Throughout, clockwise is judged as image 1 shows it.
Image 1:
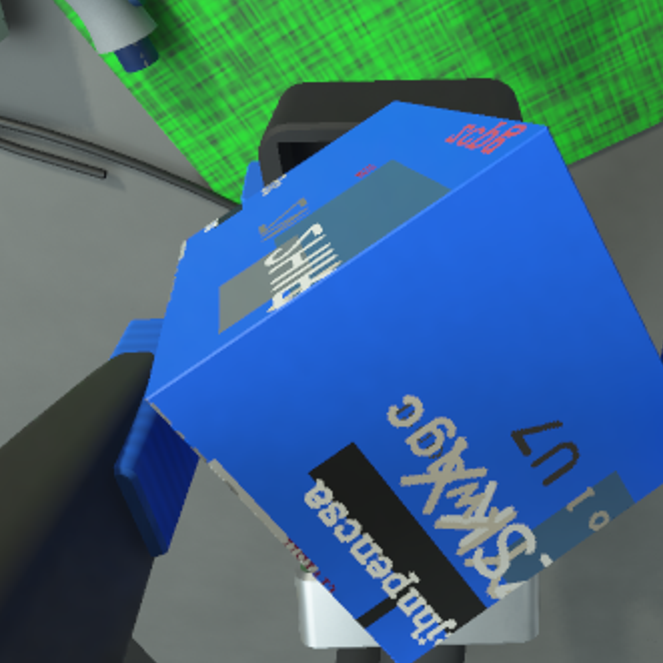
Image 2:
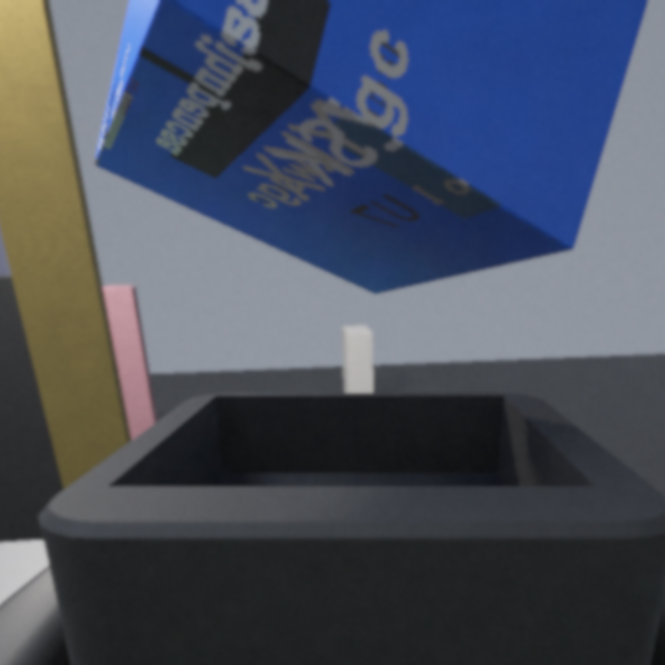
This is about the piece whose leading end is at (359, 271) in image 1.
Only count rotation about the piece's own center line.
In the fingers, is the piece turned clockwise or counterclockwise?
counterclockwise
